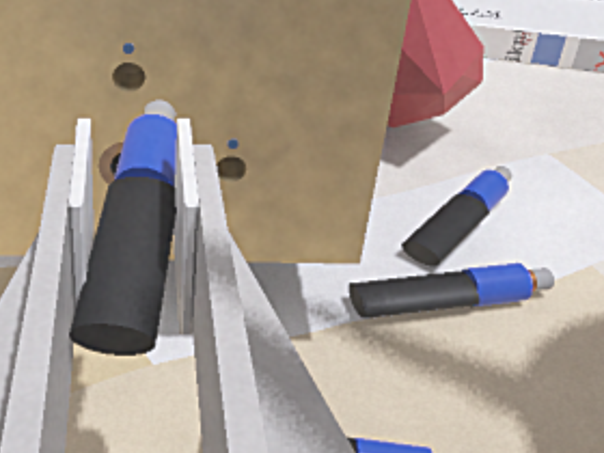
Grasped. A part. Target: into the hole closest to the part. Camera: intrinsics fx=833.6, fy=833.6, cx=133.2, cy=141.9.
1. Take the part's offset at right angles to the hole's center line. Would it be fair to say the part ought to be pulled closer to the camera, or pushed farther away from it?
pushed
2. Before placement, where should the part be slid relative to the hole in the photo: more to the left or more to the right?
It should be slid more to the left.
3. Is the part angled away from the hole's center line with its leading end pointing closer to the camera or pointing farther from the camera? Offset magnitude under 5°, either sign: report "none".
none
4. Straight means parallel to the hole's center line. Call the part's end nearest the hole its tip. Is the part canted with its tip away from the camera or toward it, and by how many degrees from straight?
Tip toward the camera, 4°
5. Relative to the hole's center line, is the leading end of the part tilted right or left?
right
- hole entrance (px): (128, 77)
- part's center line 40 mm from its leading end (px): (122, 292)
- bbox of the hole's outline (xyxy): [112, 62, 145, 91]
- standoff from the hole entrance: 13.3 mm
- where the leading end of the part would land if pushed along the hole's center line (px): (160, 74)
